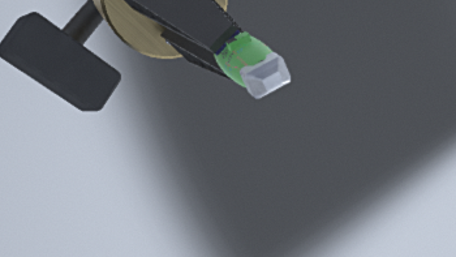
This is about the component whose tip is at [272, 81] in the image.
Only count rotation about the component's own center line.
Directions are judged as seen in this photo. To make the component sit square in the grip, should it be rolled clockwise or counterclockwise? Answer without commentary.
Counterclockwise
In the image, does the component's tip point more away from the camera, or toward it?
Toward
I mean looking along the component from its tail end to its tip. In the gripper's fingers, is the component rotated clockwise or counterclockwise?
Counterclockwise
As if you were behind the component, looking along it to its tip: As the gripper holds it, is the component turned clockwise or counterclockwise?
Counterclockwise
